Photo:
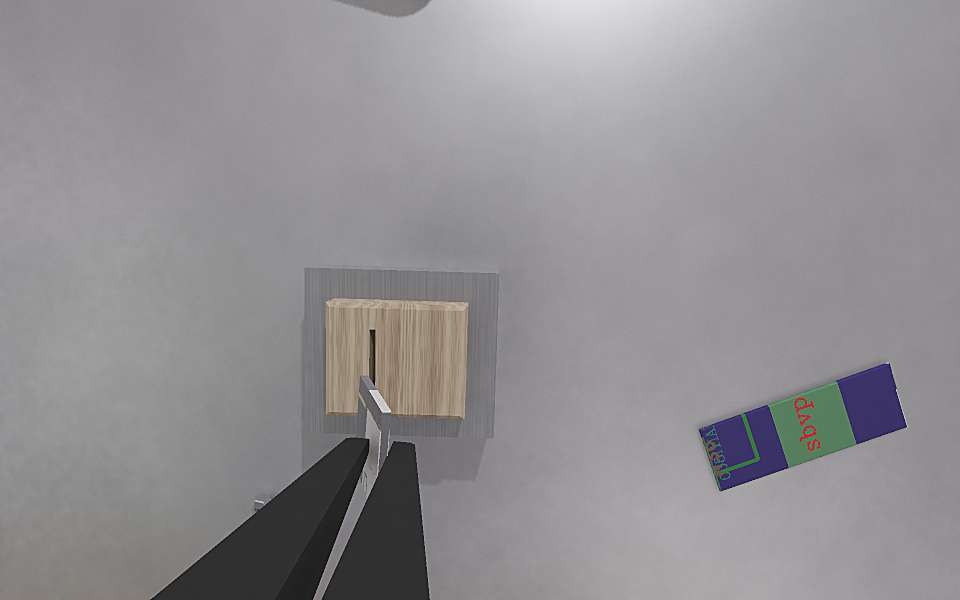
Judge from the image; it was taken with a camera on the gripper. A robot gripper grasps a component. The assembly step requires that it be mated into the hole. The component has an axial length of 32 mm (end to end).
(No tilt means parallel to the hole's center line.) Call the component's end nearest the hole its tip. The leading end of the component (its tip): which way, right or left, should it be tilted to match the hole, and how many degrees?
Right, 21°
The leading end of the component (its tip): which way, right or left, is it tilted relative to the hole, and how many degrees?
Left, 21°
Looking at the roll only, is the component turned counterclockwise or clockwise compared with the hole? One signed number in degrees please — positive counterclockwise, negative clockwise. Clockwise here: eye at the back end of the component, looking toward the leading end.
-4
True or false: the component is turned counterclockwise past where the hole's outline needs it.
False
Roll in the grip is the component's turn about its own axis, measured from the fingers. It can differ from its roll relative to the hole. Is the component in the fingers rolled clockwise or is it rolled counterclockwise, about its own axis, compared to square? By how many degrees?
0°
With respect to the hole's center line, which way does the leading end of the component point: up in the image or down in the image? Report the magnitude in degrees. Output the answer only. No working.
up, 1°
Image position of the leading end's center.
(360, 417)
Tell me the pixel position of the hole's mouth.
(372, 359)
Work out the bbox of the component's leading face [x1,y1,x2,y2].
[353, 375, 367, 460]
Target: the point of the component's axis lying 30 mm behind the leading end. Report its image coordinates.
(380, 461)
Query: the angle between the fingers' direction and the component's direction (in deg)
22°
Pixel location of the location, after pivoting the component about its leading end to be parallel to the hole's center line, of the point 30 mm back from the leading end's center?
(329, 463)
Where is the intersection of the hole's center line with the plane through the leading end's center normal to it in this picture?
(319, 416)
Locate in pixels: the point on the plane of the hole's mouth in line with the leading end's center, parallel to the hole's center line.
(400, 360)
